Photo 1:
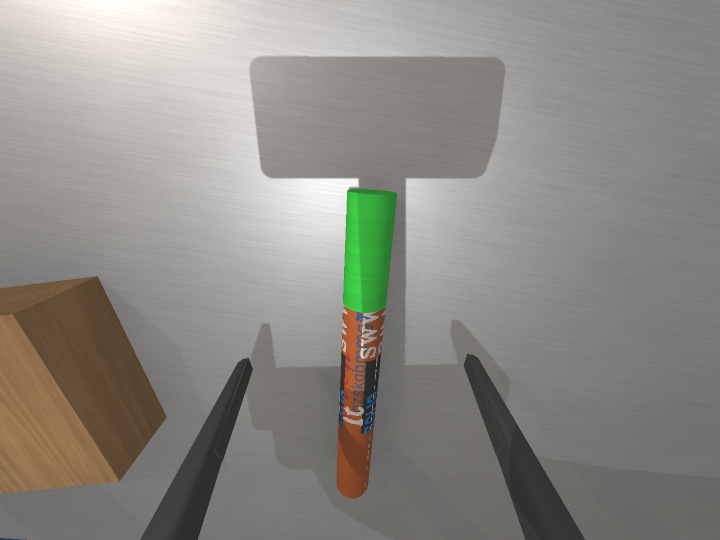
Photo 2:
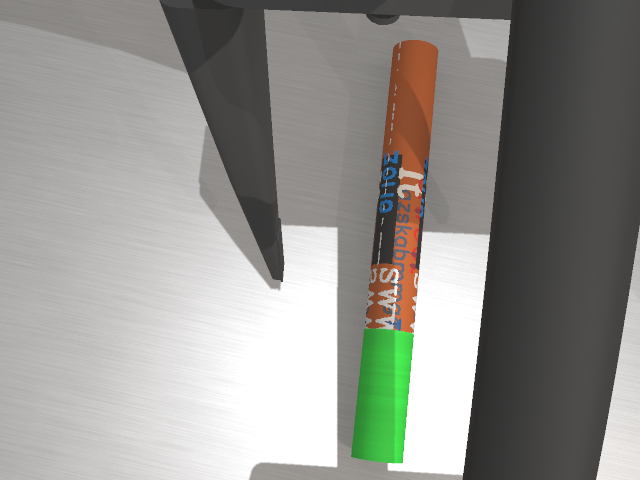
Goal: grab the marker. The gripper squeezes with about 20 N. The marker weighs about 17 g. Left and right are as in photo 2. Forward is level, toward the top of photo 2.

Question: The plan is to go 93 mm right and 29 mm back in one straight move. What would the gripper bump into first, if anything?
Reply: The block
